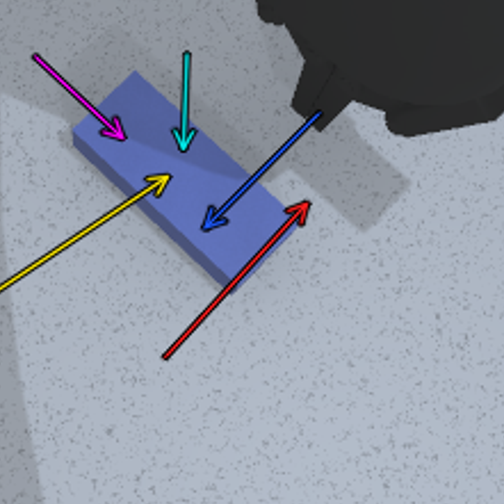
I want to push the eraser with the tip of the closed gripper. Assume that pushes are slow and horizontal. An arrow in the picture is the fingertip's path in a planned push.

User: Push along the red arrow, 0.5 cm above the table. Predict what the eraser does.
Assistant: It slides, and turns counterclockwise by about 50° (seen from above).
